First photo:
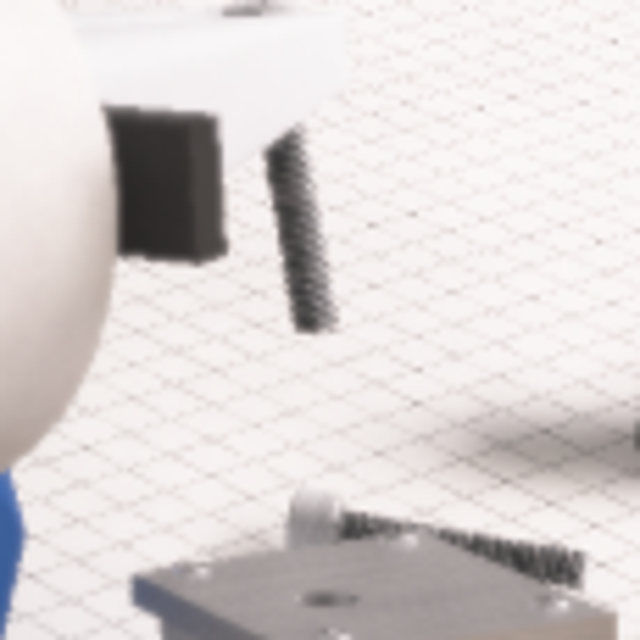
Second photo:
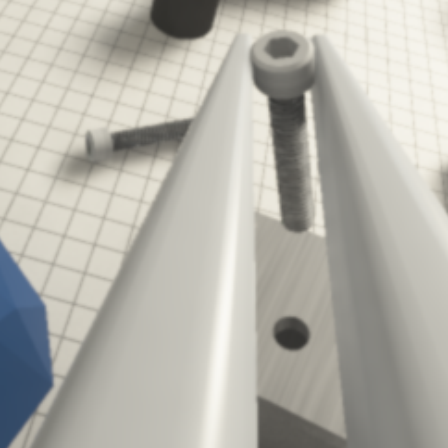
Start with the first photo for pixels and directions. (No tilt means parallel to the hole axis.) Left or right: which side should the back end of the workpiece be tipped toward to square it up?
Right
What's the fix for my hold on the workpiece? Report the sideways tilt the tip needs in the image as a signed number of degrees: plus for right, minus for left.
-8°
